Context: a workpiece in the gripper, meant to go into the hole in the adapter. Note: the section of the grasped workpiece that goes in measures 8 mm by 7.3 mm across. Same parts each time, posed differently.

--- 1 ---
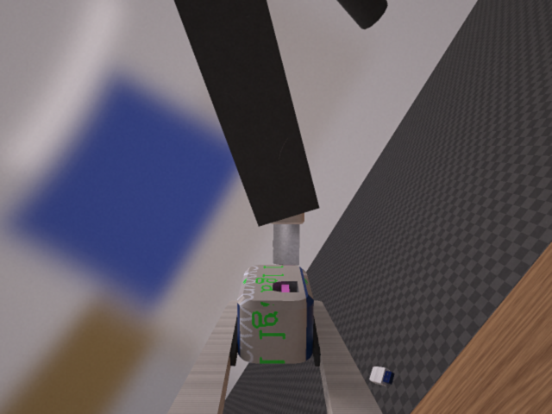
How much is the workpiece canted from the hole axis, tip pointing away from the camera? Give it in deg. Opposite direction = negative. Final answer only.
0
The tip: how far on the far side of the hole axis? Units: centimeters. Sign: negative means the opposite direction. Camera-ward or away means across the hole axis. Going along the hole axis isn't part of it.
0.0
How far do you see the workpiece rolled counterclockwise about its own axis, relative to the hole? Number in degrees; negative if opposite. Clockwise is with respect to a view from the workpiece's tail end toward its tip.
0
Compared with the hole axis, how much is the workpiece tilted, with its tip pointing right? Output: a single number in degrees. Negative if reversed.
0
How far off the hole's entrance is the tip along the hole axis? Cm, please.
0.8 cm

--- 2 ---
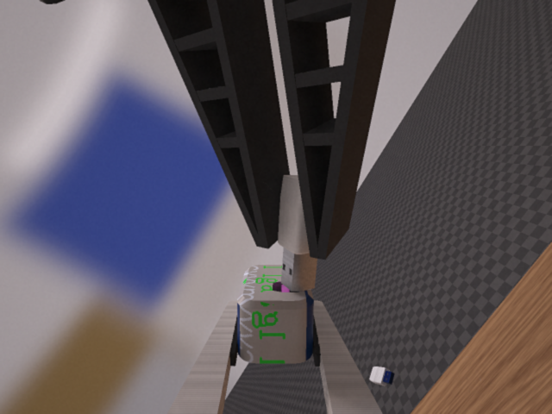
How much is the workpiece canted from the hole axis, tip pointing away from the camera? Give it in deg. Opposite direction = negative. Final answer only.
4
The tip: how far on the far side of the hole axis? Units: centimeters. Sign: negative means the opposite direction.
0.0
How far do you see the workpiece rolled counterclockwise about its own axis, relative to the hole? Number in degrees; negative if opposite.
31
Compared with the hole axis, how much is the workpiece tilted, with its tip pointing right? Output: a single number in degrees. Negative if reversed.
-3
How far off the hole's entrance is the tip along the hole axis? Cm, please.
0.1 cm

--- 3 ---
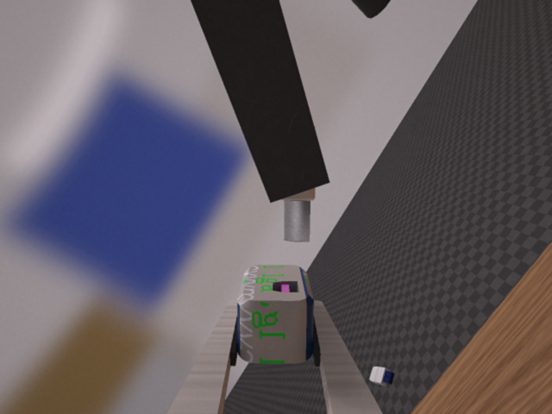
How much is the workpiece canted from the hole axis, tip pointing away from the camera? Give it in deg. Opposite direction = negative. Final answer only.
0
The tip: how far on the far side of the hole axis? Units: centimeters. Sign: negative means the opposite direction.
0.2
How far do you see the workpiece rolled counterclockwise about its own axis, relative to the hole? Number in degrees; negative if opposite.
-2
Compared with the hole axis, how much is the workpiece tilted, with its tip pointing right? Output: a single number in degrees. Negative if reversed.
0
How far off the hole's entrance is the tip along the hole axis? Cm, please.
1.4 cm

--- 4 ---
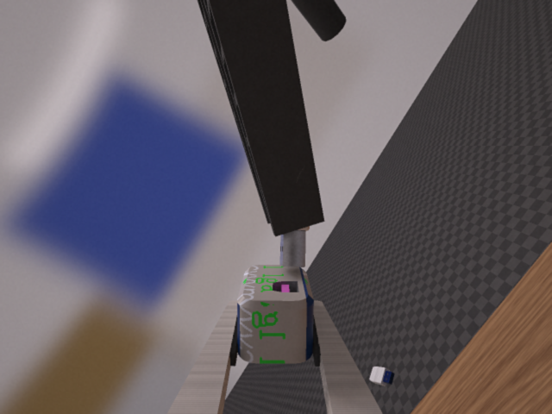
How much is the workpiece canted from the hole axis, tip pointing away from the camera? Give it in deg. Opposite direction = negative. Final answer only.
-17
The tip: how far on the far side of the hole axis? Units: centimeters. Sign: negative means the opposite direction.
1.3
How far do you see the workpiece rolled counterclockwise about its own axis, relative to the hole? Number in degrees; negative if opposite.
8
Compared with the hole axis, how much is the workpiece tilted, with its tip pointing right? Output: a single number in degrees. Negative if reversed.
-1
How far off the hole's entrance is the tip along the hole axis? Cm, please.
0.2 cm

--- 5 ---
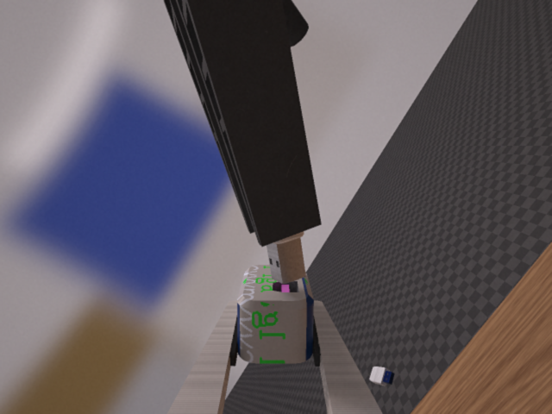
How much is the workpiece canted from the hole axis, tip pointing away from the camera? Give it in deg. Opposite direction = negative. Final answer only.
1
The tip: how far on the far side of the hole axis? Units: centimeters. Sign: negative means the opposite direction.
-0.2
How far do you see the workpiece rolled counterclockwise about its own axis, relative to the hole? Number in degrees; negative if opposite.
33
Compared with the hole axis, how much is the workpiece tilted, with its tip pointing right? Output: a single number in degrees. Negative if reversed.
9
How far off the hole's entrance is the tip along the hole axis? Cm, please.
0.4 cm

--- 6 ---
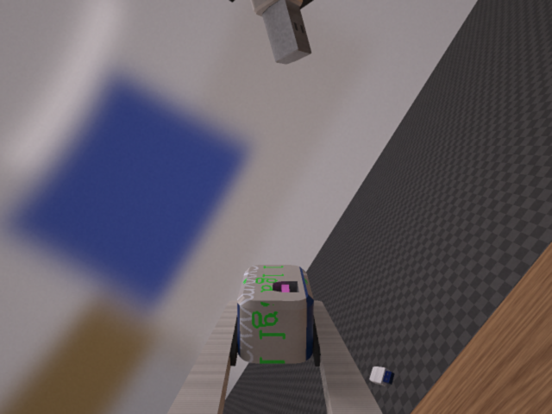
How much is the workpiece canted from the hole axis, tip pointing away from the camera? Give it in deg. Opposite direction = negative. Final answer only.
2
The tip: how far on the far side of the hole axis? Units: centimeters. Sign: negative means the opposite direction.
-0.4
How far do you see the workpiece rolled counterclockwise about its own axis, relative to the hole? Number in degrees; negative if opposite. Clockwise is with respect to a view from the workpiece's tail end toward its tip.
-31
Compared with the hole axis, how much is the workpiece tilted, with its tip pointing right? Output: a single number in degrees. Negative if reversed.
17
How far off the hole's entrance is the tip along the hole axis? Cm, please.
6.3 cm

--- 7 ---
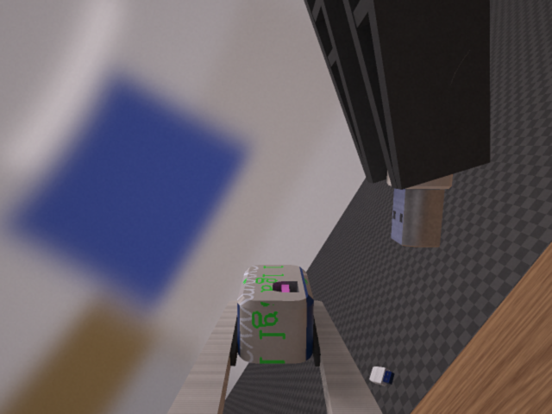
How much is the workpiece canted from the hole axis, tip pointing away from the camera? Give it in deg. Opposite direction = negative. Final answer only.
0
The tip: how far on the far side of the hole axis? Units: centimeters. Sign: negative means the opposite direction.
-1.6
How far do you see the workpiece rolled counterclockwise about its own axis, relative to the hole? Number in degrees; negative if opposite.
1
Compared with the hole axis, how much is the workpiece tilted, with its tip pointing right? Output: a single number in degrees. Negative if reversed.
0
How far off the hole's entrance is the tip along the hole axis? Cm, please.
2.0 cm

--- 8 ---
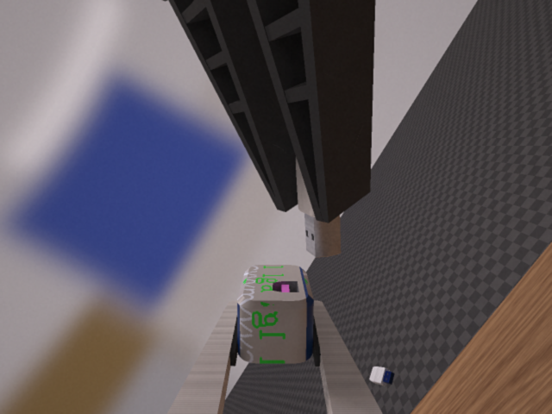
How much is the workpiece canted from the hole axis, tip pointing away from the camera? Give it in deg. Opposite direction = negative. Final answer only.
5
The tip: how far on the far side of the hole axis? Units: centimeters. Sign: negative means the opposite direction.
-0.1
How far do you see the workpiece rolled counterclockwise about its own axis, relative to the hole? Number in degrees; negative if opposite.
20
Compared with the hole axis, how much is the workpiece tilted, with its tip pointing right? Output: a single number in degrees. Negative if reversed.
4
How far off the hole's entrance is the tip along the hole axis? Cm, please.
1.1 cm
